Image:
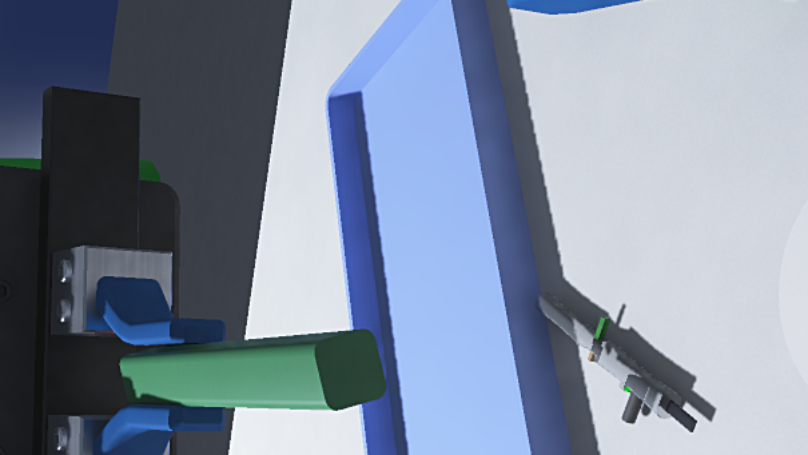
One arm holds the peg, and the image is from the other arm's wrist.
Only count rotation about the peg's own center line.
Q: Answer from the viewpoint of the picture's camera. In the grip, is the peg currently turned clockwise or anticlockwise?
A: Anticlockwise
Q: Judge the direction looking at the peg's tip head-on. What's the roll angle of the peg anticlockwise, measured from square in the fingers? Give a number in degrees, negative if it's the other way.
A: +15
